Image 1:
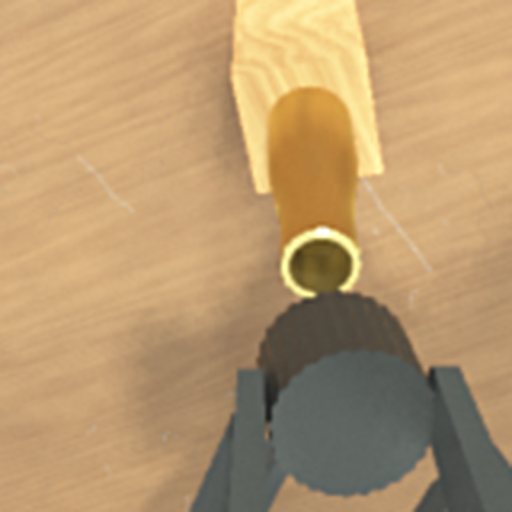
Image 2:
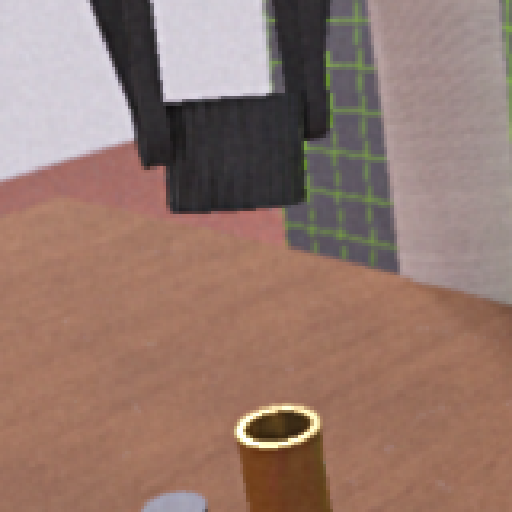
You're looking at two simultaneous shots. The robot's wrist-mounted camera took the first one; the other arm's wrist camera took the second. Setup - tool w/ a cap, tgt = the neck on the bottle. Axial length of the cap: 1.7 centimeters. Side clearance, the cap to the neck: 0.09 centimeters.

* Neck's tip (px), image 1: (320, 266)
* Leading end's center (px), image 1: (333, 359)
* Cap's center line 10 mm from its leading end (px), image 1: (345, 397)
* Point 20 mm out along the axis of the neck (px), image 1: (326, 336)
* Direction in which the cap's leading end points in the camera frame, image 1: [-0.12, -0.40, 0.91]
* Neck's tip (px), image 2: (277, 425)
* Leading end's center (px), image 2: (237, 205)
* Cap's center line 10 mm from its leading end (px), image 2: (233, 140)
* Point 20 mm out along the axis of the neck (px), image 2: (262, 310)
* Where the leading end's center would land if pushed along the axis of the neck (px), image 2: (264, 408)
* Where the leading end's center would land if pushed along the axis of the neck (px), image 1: (321, 229)

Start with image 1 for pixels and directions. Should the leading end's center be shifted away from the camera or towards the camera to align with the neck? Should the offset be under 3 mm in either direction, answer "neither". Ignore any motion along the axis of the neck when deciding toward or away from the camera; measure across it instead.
Away

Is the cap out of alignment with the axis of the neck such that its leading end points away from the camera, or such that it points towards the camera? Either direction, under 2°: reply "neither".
Away

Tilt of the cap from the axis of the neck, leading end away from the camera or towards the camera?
Away

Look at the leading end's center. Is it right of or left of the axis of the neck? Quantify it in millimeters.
0.7 mm right

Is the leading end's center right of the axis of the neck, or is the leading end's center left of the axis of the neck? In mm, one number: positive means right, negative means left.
0.7

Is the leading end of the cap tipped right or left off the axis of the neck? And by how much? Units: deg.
6° left

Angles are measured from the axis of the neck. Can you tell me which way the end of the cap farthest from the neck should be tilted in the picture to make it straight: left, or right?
Left
